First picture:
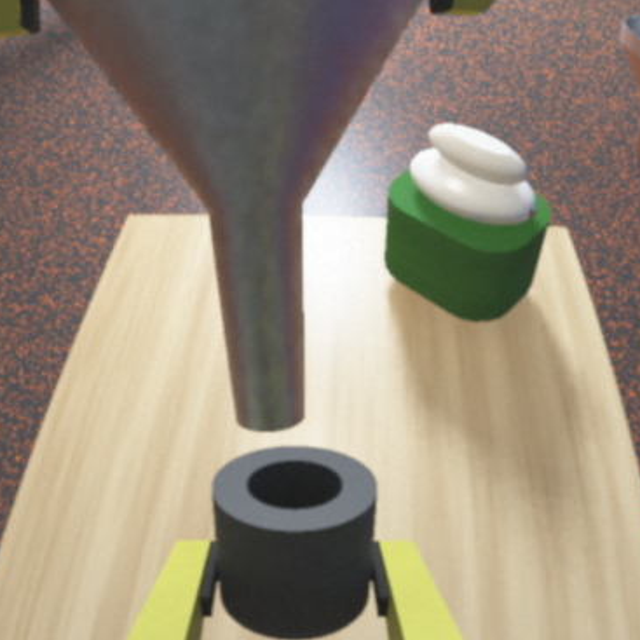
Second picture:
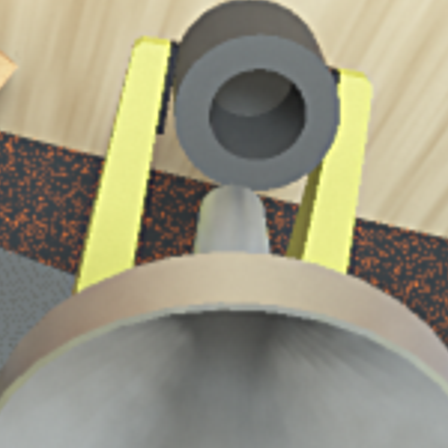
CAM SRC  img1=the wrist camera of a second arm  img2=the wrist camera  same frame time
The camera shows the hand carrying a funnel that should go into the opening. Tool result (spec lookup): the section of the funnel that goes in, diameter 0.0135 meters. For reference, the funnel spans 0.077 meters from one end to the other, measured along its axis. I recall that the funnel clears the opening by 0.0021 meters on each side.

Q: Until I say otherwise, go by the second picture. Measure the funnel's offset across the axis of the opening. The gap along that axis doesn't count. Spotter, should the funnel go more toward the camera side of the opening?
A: Yes

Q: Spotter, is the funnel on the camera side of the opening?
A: No

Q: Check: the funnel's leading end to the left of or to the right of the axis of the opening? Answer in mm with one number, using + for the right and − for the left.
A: -7.3

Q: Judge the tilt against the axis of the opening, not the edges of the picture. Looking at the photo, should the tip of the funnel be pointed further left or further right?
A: It should be pointed further left.
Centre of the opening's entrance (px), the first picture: [294, 483]
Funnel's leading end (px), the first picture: [270, 416]
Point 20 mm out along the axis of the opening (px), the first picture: [294, 382]
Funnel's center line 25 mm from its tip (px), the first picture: [259, 257]
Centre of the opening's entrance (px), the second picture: [258, 115]
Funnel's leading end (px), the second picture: [231, 213]
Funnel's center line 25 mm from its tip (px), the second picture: [231, 288]
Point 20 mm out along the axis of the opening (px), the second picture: [267, 159]
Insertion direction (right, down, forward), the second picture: [-0.04, -0.31, 0.95]
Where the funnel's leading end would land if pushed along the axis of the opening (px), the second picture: [226, 168]
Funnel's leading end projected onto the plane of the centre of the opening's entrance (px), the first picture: [272, 517]
